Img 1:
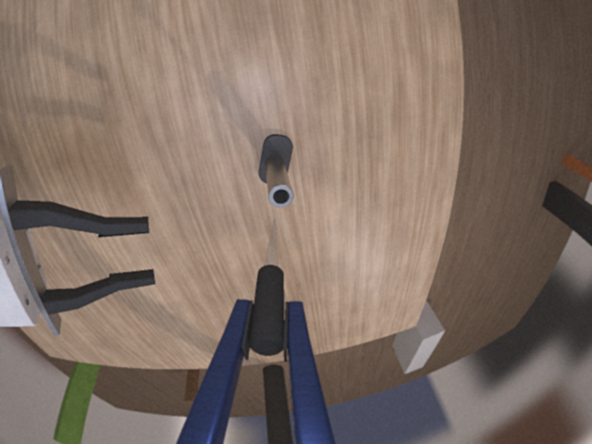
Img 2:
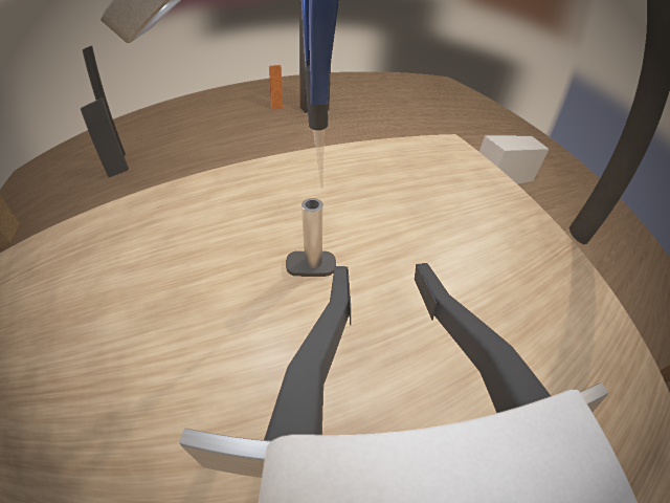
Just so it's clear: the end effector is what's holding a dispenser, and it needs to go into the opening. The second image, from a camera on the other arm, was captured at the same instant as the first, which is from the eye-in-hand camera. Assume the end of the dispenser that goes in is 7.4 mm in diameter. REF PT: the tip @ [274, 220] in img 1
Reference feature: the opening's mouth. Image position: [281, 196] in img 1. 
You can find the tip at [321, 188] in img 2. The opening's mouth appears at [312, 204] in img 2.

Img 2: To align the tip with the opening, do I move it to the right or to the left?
left

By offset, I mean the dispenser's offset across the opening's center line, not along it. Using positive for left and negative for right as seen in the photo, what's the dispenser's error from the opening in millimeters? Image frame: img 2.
-7.5 mm

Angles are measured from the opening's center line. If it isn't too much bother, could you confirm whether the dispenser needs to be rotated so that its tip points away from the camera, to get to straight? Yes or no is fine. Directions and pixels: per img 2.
No

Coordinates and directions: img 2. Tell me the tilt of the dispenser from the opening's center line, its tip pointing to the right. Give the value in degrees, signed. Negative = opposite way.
3

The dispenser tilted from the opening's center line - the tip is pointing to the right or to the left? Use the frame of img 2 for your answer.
right

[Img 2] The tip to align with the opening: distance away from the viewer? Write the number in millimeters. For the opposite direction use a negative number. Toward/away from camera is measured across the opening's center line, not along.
4.8
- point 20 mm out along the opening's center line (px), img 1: [283, 210]
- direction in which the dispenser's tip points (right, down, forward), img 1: [-0.04, -0.46, 0.89]
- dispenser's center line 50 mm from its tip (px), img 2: [318, 131]
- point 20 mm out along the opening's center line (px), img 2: [312, 184]
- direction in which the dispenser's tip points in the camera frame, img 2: [0.01, 0.56, 0.83]
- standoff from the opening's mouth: 20.0 mm
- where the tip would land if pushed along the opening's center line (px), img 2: [321, 208]
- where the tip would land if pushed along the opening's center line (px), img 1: [272, 205]

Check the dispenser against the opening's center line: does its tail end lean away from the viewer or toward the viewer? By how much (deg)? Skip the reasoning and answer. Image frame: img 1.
toward, 5 deg

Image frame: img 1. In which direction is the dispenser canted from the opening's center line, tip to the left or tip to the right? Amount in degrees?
right, 5 deg

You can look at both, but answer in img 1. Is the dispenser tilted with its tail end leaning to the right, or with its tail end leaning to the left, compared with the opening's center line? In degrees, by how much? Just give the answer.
left, 5 deg
